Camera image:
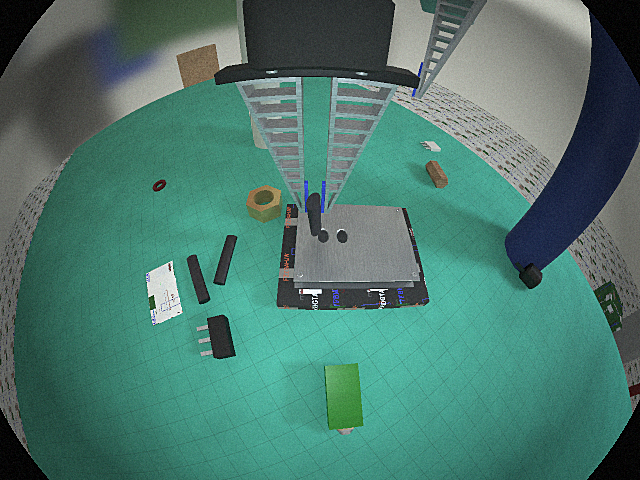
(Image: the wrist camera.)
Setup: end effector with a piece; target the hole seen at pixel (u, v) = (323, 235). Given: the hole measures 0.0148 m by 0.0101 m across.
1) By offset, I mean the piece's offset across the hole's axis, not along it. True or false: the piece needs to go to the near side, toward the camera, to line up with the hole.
False
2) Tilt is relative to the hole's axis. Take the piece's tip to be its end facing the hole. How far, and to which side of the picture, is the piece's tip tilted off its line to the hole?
2° to the right
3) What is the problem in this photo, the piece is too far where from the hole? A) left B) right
A
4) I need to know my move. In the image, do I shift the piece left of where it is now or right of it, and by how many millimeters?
Right of it, 7 mm
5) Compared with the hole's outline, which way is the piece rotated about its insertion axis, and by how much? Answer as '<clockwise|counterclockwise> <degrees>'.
clockwise 23
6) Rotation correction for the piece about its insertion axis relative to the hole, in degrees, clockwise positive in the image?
-23
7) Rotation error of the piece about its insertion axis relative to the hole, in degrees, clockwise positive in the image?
+23
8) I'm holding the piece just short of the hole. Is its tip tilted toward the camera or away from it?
Away from the camera.
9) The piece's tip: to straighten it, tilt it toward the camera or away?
Toward, by 18°.
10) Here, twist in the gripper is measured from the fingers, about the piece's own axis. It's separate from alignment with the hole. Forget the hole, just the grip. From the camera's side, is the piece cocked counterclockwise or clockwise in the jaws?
clockwise
